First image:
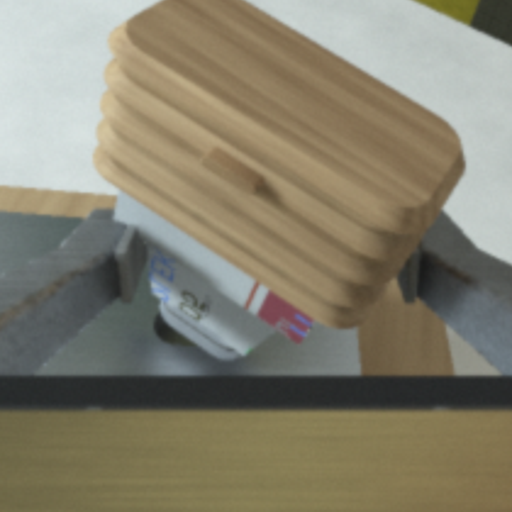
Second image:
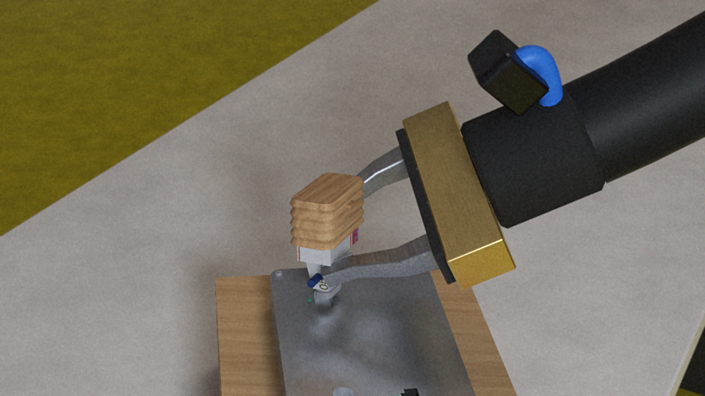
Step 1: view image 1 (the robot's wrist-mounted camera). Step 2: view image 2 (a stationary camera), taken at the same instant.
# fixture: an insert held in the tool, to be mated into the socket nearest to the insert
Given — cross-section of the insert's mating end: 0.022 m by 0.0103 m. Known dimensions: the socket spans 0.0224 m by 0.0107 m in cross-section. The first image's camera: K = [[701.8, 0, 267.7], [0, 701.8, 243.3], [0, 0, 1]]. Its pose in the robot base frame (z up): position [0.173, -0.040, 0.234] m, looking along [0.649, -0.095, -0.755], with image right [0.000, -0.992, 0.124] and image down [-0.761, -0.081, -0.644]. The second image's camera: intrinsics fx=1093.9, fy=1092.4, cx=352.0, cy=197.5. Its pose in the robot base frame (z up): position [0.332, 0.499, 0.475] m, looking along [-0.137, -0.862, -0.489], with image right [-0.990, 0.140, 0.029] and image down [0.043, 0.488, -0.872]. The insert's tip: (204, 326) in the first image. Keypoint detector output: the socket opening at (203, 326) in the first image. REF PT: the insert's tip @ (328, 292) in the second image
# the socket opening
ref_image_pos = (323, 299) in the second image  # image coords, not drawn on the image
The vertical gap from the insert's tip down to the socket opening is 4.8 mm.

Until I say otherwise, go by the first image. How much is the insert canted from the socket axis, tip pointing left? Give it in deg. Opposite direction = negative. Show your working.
Tip at (204, 326)
50 mm back along its center line: (266, 165)
If it were straight, that would be at (220, 158)
The difference has a component of 46.1 px right
At about 5.99 px/mm, that's 46.1 / 5.99 = 7.7 mm
Its back end leans asin(7.7 / 50) = 9° that way, so its tip points left
Final answer: 9

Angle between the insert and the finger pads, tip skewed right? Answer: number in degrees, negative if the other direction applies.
-16

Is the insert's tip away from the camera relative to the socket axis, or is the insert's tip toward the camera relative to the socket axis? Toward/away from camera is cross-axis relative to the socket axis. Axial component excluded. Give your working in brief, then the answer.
The first image: tip at (204, 326), socket at (203, 326)
The second image: tip at (328, 292), socket at (323, 299)
Let g be the gap along the axis, d the offset away from the first image's camera, and s the offset to the right in the first image
s ≈ 0.2 mm
In the first image it looks 0.2 mm out along the axis: 0.55 g + 0.83 d = 0.2
In the second image it looks 4.3 mm out along the axis: 0.82 g - 0.06 d + 0.56 s = 4.3
Solving: g = 4.9 mm, d = -3.0 mm
Final answer: toward

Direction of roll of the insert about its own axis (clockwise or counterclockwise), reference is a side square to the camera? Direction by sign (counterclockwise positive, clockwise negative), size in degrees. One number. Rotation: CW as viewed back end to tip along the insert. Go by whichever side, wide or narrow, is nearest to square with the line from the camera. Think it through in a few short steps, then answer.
Across its tip, its midline runs from (166, 300) to (242, 352)
Square to the camera, that would run from (160, 309) to (247, 342)
So it's rolled about 16° clockwise
Final answer: -16

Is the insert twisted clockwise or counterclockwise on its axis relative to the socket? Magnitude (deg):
clockwise, 31 deg

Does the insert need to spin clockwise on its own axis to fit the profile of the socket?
no

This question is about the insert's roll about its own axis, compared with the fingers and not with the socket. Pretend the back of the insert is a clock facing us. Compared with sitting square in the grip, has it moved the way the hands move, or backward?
It has moved the way the hands move, 31°.
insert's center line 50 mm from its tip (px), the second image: (328, 215)
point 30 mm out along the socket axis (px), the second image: (324, 257)
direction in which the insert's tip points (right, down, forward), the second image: [0.00, 0.94, 0.35]
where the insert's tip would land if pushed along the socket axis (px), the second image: (328, 299)
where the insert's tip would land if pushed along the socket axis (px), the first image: (202, 337)

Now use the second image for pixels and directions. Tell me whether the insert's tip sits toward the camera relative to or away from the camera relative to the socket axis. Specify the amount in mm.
away, 0.5 mm
